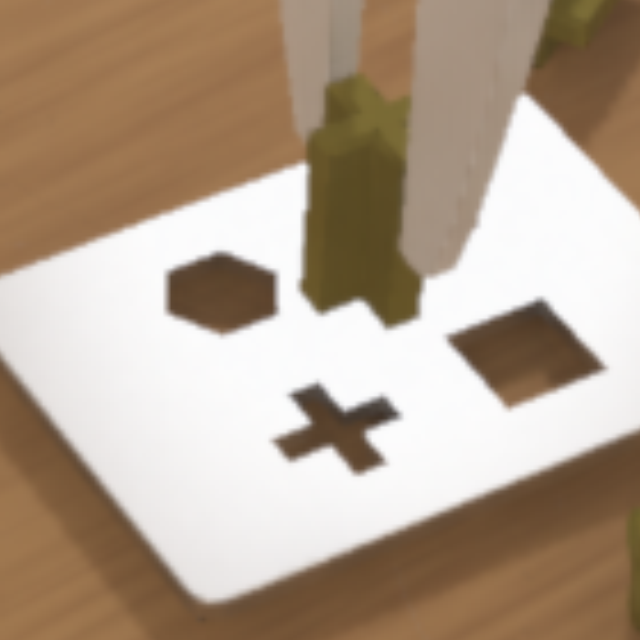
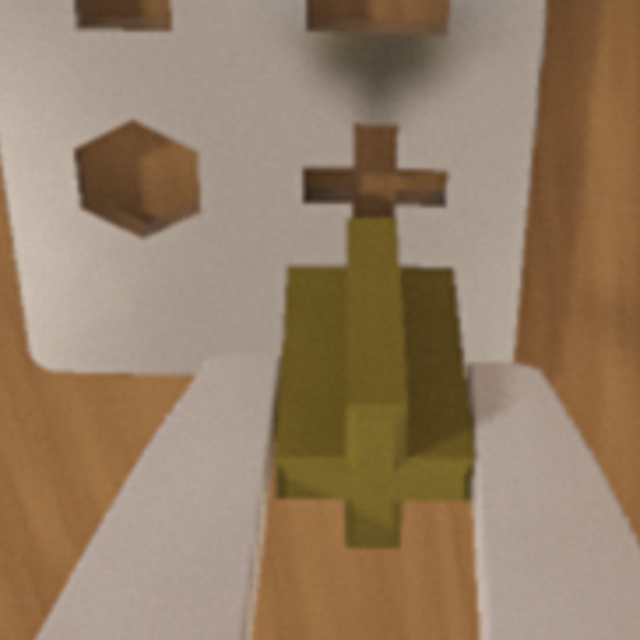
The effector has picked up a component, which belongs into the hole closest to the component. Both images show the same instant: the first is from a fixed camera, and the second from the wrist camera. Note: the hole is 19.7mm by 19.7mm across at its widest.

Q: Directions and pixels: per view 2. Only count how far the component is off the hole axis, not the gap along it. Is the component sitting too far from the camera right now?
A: No
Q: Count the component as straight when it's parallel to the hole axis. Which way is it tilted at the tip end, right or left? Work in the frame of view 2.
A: left
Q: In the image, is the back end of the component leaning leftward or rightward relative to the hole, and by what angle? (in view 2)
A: Rightward, 2°
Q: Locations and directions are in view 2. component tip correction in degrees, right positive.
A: 2
